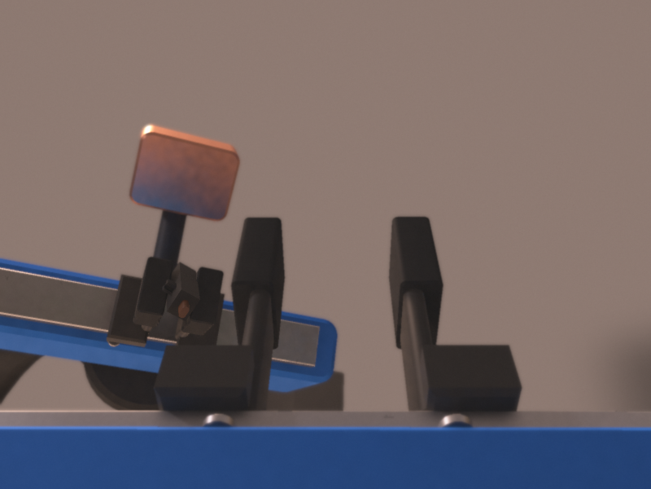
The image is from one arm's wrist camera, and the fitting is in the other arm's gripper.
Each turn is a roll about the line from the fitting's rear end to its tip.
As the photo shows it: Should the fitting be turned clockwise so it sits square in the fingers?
No
